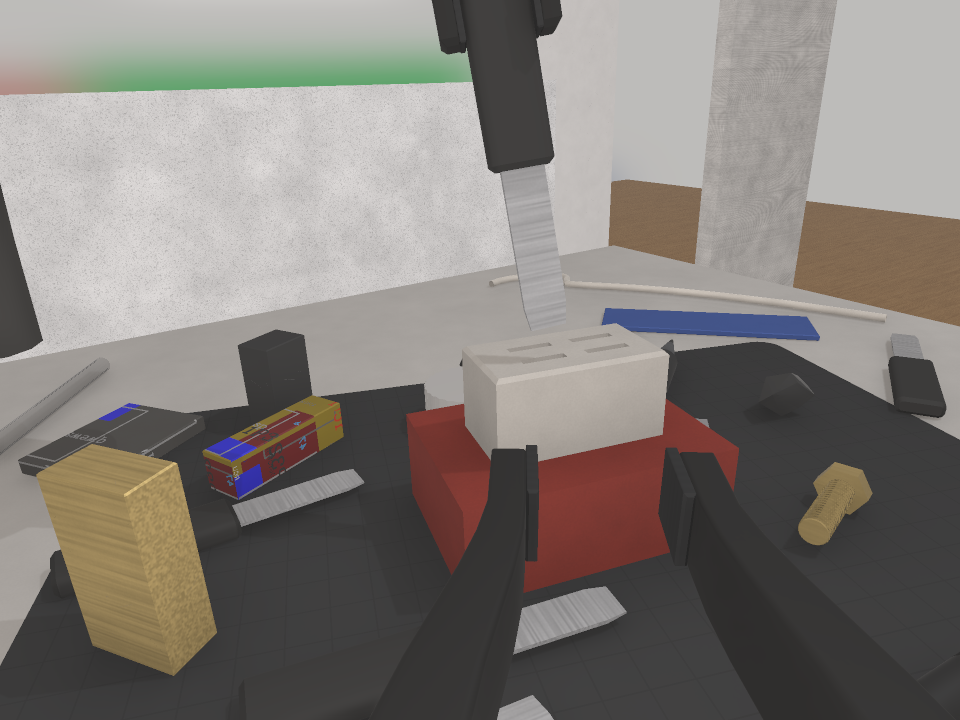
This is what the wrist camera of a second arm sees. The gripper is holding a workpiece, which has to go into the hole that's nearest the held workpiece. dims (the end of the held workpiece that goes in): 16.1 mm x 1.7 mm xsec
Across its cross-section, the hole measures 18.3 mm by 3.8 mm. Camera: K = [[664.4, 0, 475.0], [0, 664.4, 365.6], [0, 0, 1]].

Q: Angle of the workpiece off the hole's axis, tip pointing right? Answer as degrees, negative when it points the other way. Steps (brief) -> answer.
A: Tip at (548, 327)
50 mm back along its center line: (525, 189)
If it were straight, that would be at (549, 188)
The difference has a component of 24.5 px left
At about 2.9 px/mm, that's 24.5 / 2.9 = 8.4 mm
Its tail end leans asin(8.4 / 50) = 10° that way, so its tip points right
So: 10
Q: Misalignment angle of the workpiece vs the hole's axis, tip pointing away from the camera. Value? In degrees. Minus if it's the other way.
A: -9
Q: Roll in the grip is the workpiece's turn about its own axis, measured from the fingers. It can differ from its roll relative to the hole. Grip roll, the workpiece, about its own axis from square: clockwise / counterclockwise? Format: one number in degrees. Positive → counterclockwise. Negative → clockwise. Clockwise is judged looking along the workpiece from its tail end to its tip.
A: 12
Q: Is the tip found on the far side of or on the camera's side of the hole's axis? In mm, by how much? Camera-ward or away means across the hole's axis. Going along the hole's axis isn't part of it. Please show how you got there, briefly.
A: Tip at (548, 327), hole at (543, 358)
Gap along the axis ≈ 13.2 mm
Pushed straight in, it lands at (548, 360)
Its miss has a component of 1.8 px towards the camera
Scale that way ≈ 0.99 px/mm
Offset = 1.8 / 0.99 = 1.8 mm
So: camera's side, 1.8 mm
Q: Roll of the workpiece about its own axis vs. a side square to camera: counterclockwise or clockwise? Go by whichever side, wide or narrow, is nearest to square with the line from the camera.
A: counterclockwise
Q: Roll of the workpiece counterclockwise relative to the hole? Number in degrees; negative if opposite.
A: -5
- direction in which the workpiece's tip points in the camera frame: [0.18, 0.96, 0.21]
